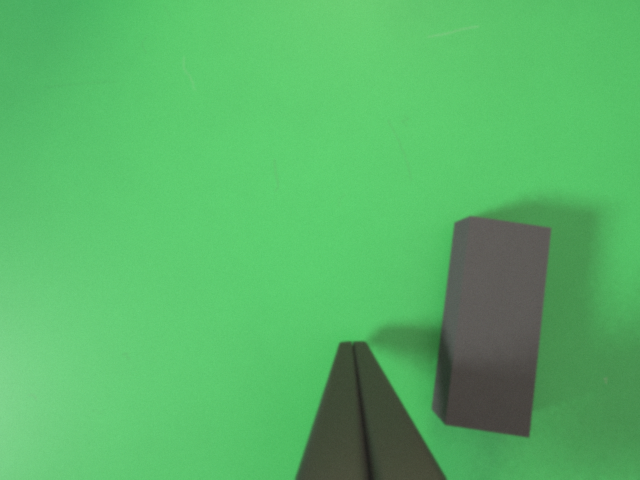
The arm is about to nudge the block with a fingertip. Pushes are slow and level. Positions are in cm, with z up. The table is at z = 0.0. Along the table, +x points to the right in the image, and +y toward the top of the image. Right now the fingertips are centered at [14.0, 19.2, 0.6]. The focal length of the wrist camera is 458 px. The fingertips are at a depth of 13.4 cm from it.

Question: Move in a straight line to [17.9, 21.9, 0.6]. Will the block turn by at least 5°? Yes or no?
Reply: Yes
